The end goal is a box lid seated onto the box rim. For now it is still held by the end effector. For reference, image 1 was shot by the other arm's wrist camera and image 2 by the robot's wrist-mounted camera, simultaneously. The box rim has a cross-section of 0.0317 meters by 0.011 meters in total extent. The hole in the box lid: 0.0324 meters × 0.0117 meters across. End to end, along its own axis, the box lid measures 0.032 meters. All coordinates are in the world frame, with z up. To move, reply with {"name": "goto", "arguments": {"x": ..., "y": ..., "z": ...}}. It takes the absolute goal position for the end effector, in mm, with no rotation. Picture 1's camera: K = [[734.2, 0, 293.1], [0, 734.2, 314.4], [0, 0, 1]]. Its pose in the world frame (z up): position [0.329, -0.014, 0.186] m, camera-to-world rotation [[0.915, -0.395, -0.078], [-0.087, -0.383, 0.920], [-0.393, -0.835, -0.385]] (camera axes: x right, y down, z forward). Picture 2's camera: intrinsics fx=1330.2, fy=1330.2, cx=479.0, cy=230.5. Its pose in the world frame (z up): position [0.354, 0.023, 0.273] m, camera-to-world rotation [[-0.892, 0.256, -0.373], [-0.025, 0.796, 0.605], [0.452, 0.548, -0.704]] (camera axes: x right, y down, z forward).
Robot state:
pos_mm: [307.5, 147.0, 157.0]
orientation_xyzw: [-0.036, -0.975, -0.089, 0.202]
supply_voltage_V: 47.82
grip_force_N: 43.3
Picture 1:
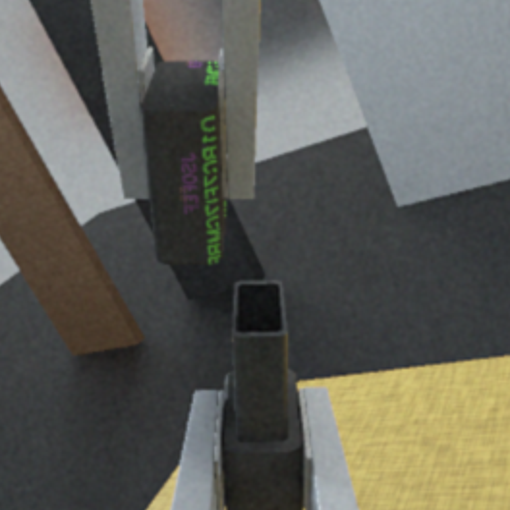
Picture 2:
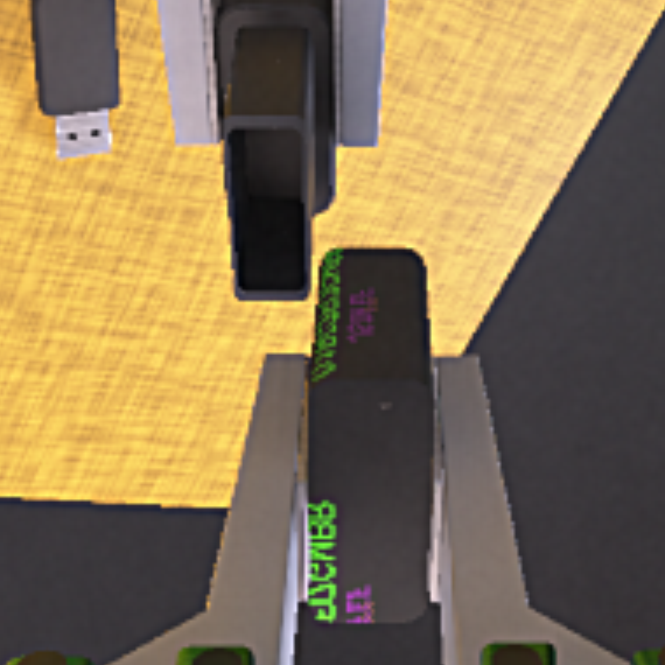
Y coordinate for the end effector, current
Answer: 147.0 mm
